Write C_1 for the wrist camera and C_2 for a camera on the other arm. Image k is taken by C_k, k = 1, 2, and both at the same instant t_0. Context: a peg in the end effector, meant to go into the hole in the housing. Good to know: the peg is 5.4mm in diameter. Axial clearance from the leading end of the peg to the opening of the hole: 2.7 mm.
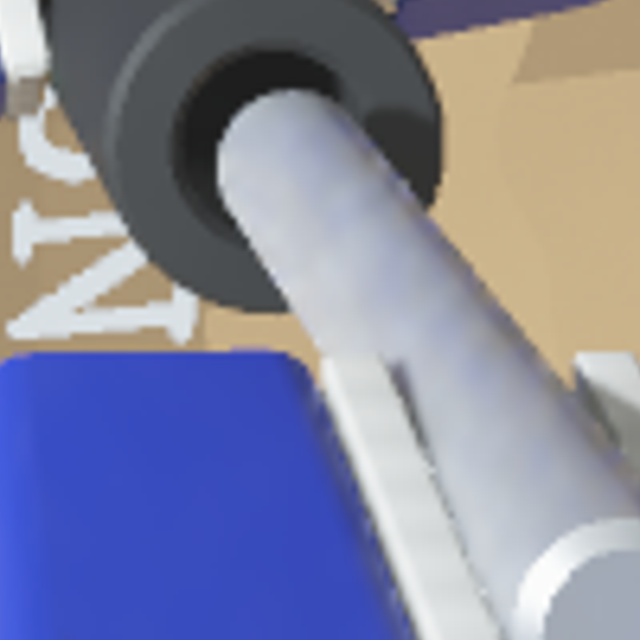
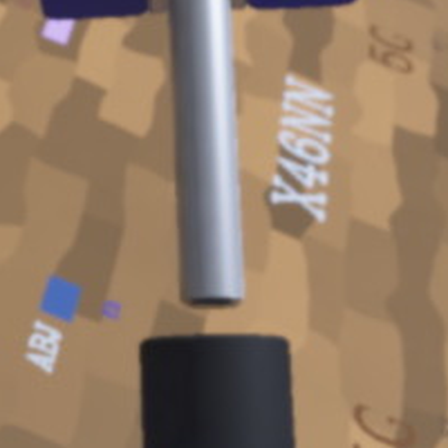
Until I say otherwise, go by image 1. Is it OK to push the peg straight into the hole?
Yes. It's lined up and straight, so guide it straight in.
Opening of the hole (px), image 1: (276, 147)
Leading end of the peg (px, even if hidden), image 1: (290, 162)
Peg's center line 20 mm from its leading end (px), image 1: (406, 325)
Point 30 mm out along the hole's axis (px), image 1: (457, 399)
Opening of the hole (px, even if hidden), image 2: (213, 338)
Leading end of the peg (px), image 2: (212, 306)
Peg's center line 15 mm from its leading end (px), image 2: (204, 133)
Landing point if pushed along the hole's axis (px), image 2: (213, 338)
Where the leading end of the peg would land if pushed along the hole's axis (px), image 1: (276, 144)
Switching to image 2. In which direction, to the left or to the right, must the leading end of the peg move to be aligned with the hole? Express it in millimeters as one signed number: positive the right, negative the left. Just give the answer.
0.0
